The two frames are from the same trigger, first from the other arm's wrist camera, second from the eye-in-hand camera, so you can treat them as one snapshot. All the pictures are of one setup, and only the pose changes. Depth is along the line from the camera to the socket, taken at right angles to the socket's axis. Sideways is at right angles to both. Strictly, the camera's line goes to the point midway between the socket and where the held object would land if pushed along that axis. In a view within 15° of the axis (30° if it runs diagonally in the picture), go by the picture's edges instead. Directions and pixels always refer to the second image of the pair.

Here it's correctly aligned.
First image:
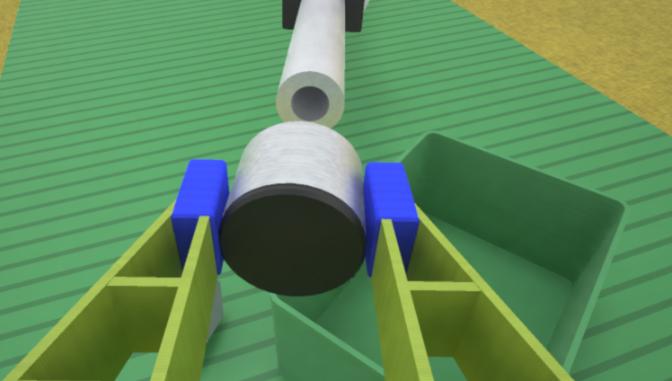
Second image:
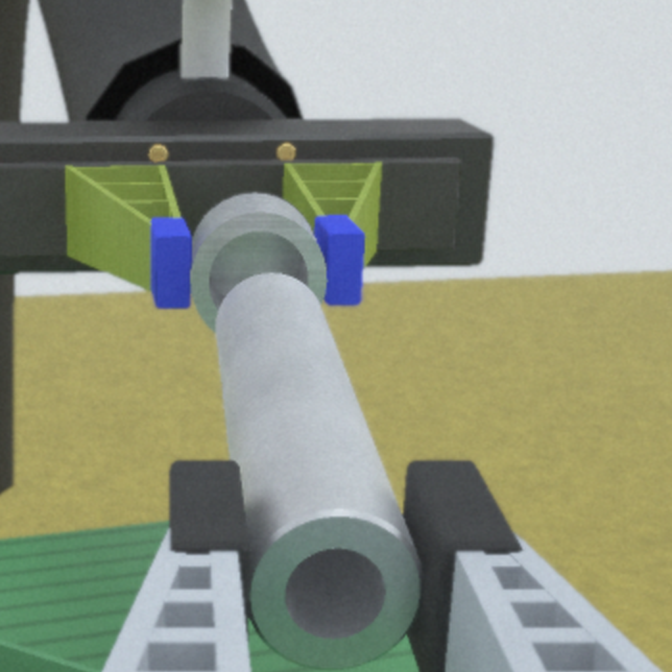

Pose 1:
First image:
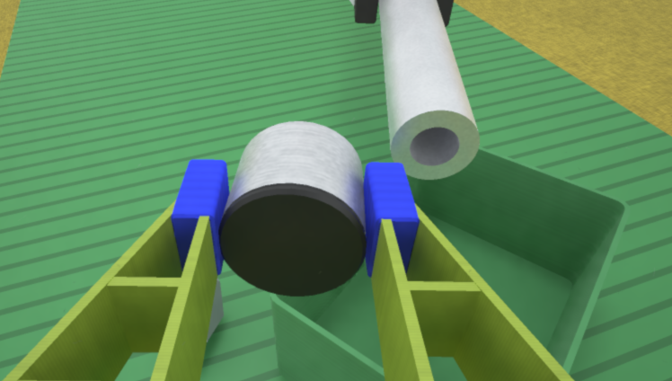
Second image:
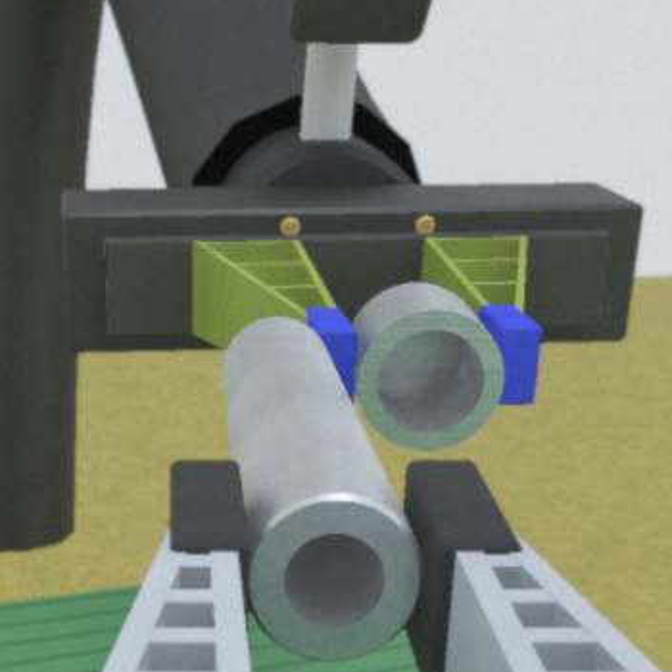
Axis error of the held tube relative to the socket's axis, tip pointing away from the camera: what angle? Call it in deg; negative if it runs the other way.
5

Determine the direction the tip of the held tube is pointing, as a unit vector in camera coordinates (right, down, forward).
[0.01, -0.34, 0.94]

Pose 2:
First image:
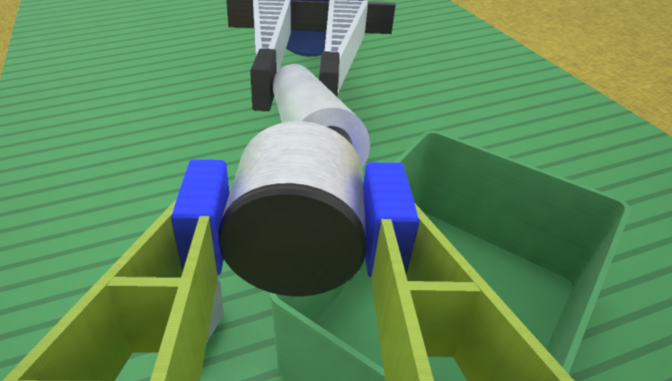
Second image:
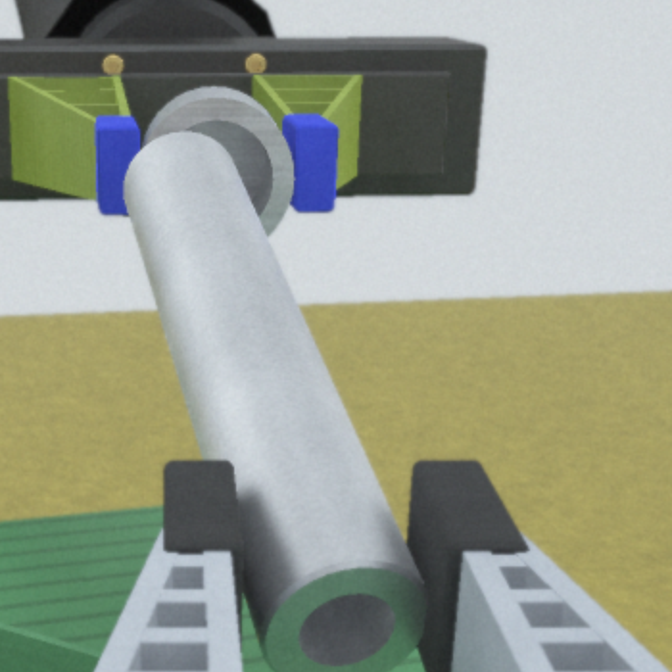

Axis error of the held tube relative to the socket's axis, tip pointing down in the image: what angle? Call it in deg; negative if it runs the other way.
-17

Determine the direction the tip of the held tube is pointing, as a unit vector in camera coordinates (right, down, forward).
[-0.16, -0.65, 0.74]

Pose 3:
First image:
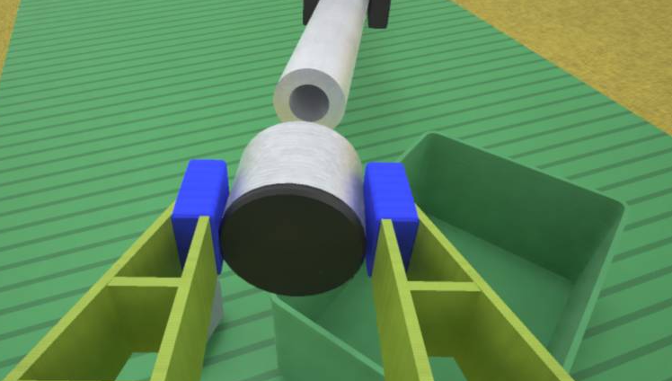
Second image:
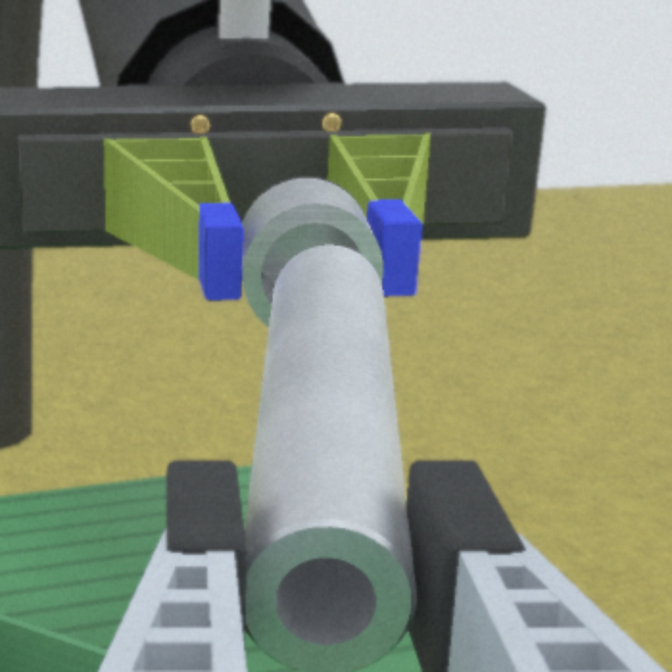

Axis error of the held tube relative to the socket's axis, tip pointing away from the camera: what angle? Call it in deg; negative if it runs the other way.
2

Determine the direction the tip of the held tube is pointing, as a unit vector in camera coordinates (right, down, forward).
[0.10, -0.47, 0.88]

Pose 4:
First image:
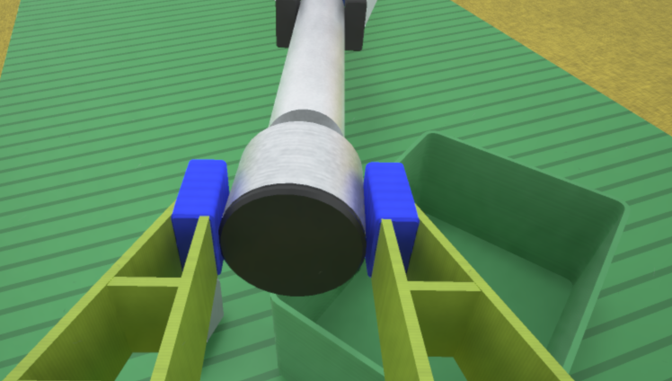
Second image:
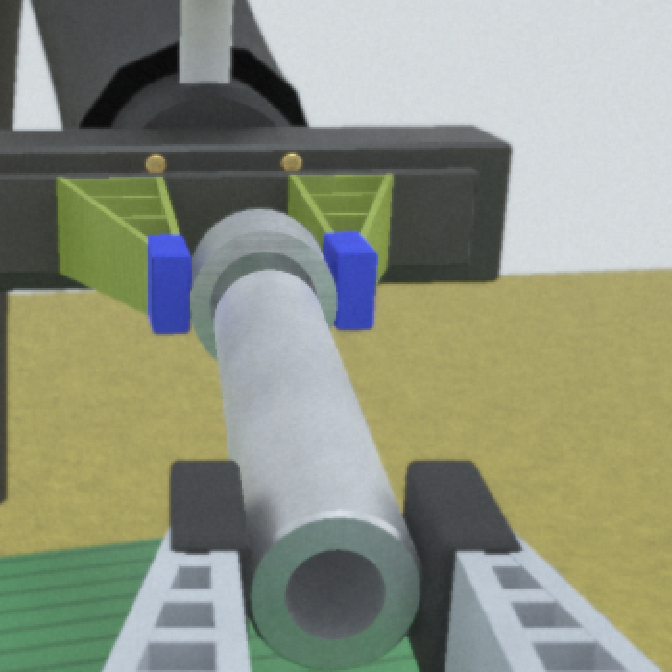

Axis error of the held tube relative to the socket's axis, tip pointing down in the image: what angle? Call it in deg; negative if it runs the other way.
0

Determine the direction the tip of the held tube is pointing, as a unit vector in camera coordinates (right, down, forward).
[0.00, -0.43, 0.90]
